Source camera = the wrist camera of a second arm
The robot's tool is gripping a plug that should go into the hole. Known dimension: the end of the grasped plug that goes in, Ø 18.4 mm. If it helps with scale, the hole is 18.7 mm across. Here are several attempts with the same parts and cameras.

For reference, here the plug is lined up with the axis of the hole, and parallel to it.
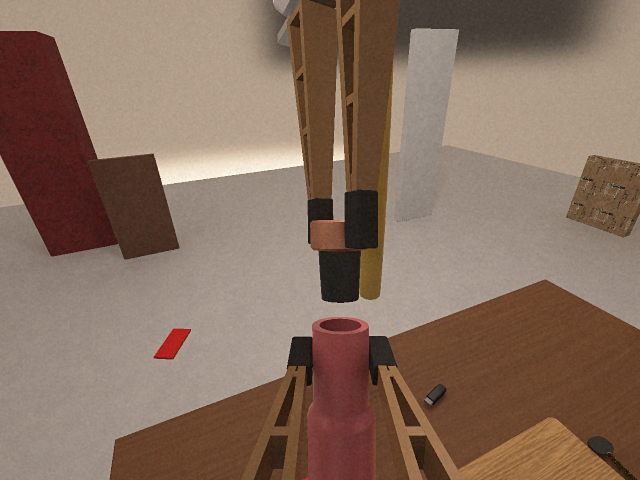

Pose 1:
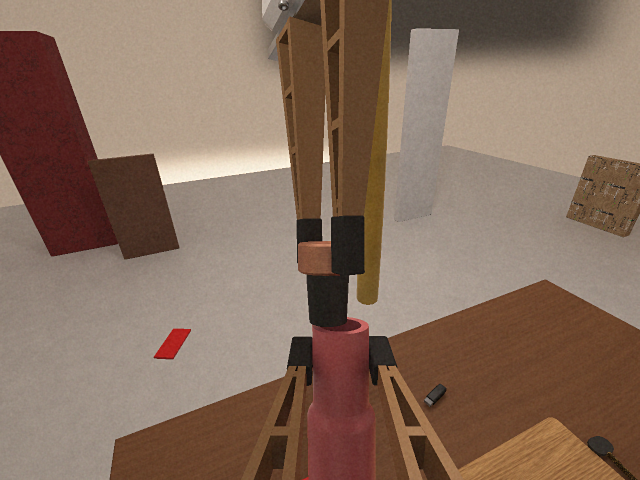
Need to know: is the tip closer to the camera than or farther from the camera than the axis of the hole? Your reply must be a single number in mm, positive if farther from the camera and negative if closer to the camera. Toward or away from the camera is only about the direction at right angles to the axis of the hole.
-2.2
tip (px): [328, 321]

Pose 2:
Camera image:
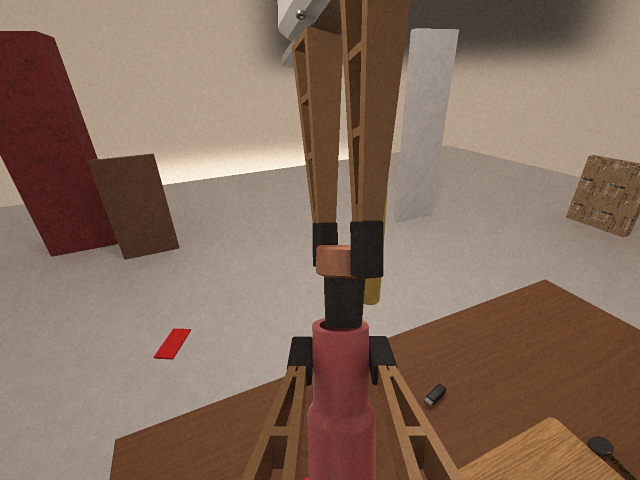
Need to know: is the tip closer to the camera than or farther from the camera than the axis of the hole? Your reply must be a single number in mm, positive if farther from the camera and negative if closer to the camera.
1.5
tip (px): [343, 322]

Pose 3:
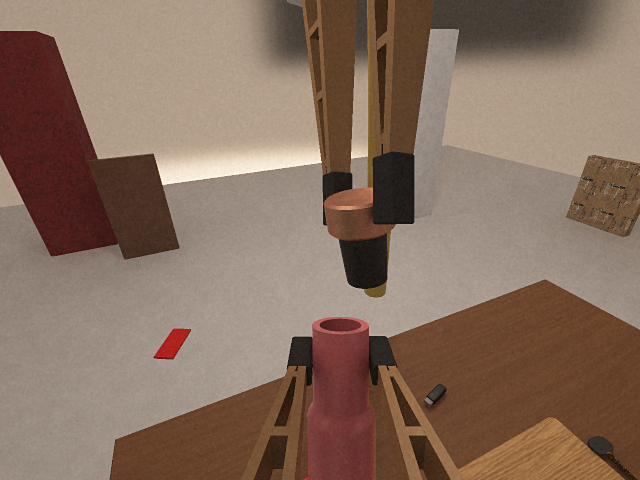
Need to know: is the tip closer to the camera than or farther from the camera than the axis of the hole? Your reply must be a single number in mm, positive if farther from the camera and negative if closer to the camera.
-9.9
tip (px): [367, 278]

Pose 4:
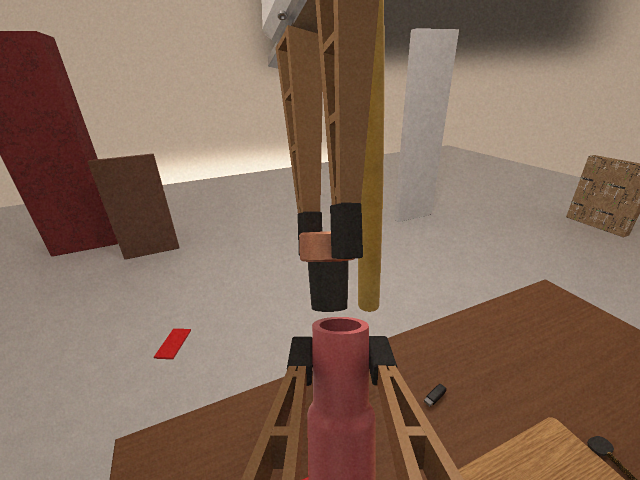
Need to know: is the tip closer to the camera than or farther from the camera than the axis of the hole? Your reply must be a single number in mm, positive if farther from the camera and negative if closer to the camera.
3.7
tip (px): [329, 307]

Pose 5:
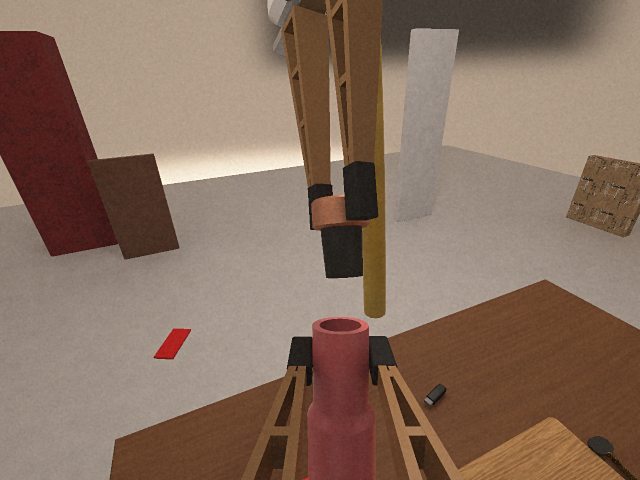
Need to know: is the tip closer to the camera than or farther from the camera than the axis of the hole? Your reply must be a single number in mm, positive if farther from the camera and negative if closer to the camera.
1.2
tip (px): [344, 276]

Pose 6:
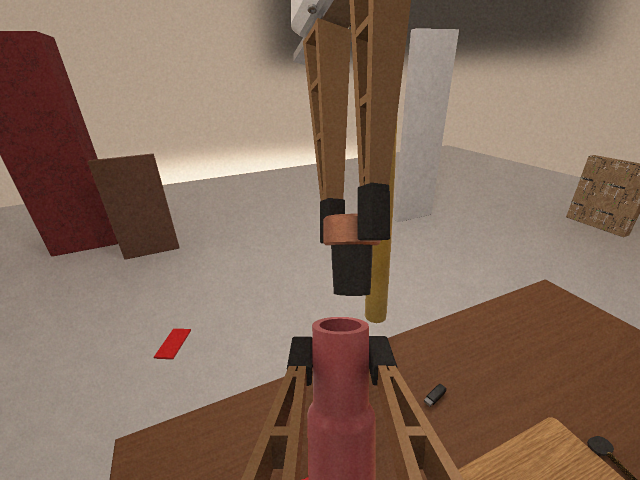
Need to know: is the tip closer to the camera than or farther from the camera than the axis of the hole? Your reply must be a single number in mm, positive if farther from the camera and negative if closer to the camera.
2.4
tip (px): [351, 293]

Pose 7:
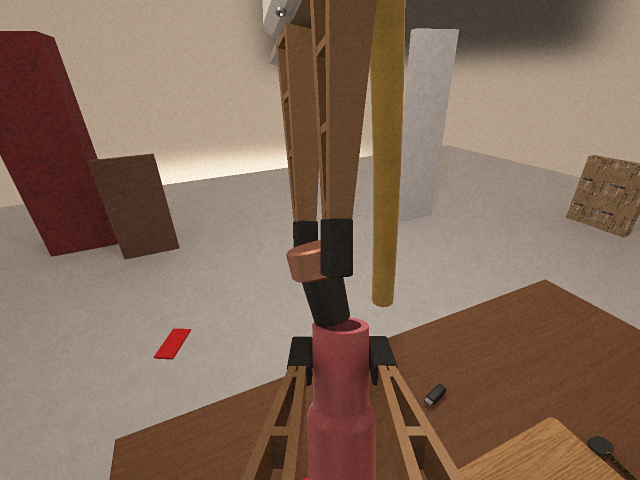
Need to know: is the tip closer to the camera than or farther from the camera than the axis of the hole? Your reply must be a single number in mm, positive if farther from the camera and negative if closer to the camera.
1.7
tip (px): [332, 318]
